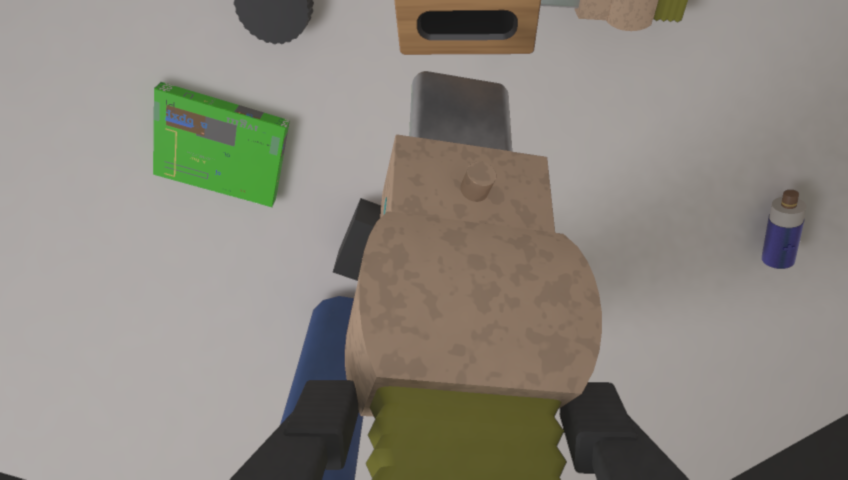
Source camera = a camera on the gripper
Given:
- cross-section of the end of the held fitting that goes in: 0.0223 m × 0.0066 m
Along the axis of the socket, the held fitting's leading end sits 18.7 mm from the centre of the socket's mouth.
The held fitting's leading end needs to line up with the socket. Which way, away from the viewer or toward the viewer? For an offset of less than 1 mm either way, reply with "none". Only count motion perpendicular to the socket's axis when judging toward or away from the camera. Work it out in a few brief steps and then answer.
Tip at x=460, y=87, socket at x=466, y=25
Gap along the axis ≈ 18.7 mm
Pushed straight in, it lands at x=461, y=32
Its miss has a component of 6.7 px away from the viewer
Scale that way ≈ 3.37 px/mm
Offset = 6.7 / 3.37 = 2.0 mm
Answer: Toward
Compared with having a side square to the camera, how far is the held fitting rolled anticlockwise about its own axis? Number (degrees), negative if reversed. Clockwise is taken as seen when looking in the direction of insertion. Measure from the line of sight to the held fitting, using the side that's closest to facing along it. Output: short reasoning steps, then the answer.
Across its tip, its midline runs from x=414, y=79 to x=504, y=94
Square to the camera, that would run from x=414, y=88 to x=506, y=86
So it's rolled about 14° clockwise
Answer: -14
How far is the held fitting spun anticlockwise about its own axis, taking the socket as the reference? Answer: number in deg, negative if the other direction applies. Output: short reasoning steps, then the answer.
Across its tip, its midline runs from x=414, y=79 to x=504, y=94
Matched to the socket, that would run from x=414, y=87 to x=506, y=86
So it's rolled about 14° clockwise
Answer: -14
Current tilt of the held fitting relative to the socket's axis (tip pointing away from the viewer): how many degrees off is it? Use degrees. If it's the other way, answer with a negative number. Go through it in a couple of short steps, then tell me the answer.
If it were straight, the held fitting would be seen about 44° from end-on
It's seen about 44° from end-on
Its tail end leans 44 - 44 = 0°
Answer: 0
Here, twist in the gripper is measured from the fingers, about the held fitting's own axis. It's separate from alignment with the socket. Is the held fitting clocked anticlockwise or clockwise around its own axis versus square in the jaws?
Clockwise
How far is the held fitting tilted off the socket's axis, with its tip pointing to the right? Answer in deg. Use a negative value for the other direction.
-1
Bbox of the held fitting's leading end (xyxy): [414, 71, 505, 102]
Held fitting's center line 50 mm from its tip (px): x=461, y=282
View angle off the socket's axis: 39°
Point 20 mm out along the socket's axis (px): x=466, y=84
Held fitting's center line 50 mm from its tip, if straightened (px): x=456, y=281
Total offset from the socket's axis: 2.4 mm
